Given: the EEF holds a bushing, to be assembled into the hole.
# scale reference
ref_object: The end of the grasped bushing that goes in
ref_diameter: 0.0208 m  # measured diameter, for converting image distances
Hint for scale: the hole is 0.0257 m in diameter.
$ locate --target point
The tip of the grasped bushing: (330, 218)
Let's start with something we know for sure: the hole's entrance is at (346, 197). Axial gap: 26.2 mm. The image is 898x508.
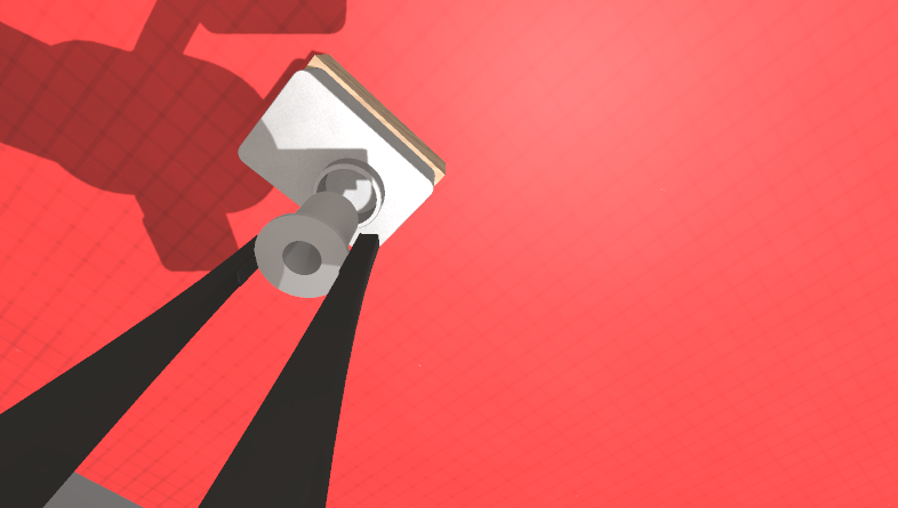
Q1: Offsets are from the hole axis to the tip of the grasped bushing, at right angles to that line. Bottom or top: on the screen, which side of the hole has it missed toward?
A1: top
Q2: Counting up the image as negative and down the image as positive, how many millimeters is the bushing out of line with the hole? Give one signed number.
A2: -1 mm
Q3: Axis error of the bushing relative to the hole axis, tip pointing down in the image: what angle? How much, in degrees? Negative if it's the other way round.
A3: 0
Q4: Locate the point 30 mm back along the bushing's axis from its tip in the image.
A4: (304, 255)
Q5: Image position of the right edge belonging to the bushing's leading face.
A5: (358, 217)
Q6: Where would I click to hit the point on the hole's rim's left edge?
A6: (316, 198)
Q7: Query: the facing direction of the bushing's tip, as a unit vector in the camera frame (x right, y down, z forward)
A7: [-0.01, -0.42, 0.91]
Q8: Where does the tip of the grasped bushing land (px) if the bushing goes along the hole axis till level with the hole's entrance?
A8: (346, 194)
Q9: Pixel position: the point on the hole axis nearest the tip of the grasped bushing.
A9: (330, 221)
